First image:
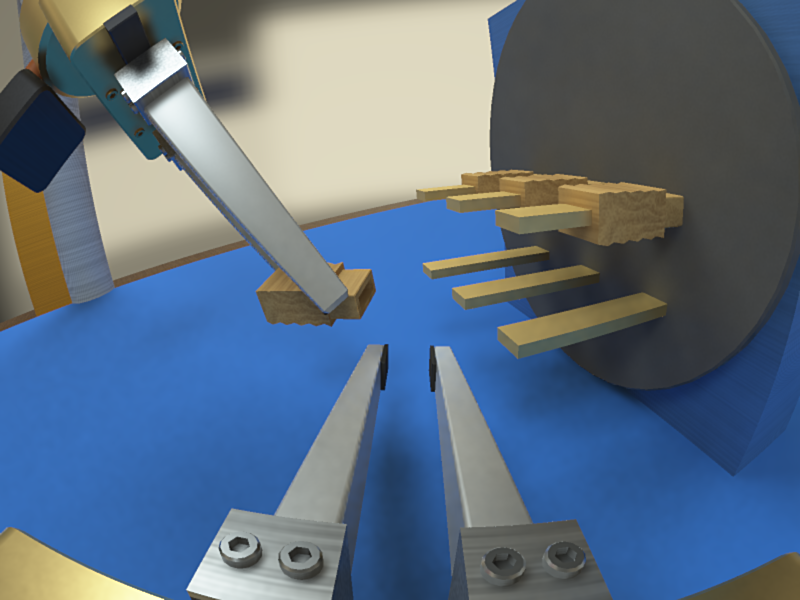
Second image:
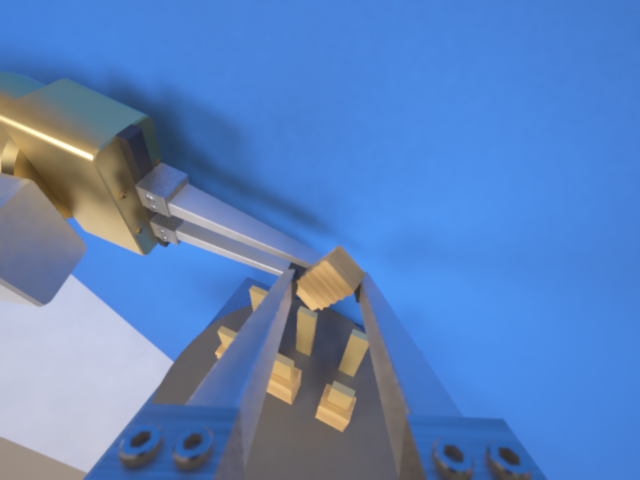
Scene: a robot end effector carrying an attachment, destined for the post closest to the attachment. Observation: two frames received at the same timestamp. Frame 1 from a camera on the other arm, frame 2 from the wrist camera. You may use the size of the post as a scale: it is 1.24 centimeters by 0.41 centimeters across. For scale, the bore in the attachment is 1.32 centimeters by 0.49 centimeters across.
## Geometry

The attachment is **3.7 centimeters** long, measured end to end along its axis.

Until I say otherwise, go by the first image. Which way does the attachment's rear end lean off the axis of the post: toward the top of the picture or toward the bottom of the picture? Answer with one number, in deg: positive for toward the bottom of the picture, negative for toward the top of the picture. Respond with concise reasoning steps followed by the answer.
Leading end at x=366, y=293
30 mm back along its center line: x=289, y=293
If it were straight, that would be at x=277, y=309
The difference has a component of 15.2 px toward the top of the picture
At about 2.89 px/mm, that's 15.2 / 2.89 = 5.3 mm
Its rear end leans asin(5.3 / 30) = 10° that way, so its leading end points toward the bottom of the picture
=> -10
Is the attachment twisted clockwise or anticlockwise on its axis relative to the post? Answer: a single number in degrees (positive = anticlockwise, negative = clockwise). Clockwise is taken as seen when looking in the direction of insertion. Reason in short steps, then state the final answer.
Across its leading end, its midline runs from x=363, y=281 to x=369, y=305
Matched to the post, that would run from x=364, y=279 to x=368, y=306
So it's rolled about 11° clockwise
=> -11
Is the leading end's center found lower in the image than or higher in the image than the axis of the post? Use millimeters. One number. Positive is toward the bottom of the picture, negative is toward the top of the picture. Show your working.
Leading end at x=366, y=293, post at x=458, y=298
Gap along the axis ≈ 32.0 mm
Pushed straight on, it lands at x=456, y=277
Its miss has a component of 21.1 px toward the top of the picture
Scale that way ≈ 2.84 px/mm
Offset = 21.1 / 2.84 = 7.4 mm
=> -7.4
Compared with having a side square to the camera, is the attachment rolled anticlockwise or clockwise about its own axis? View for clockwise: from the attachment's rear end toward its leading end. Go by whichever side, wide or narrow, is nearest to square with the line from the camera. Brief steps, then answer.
Across its leading end, its midline runs from x=363, y=281 to x=369, y=305
Square to the camera, that would run from x=366, y=279 to x=366, y=307
So it's rolled about 32° clockwise
=> clockwise
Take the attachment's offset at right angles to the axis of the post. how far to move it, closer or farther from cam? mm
farther, 2.0 mm
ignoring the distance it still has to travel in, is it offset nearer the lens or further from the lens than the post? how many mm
nearer the lens, 2.0 mm
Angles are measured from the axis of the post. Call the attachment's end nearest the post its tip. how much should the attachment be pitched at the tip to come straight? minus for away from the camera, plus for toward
-28°
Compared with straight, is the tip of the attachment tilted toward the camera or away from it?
The tip is tilted 28° toward the camera.
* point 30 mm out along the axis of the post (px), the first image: x=375, y=314
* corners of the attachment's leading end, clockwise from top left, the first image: x=371, y=268, x=376, y=291, x=360, y=320, x=354, y=295
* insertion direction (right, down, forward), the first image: [0.97, -0.18, 0.19]
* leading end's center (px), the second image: x=306, y=293
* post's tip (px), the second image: x=307, y=312
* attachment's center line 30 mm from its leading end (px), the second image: x=337, y=273
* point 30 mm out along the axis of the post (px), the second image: x=310, y=284
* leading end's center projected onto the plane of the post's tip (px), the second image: x=303, y=322
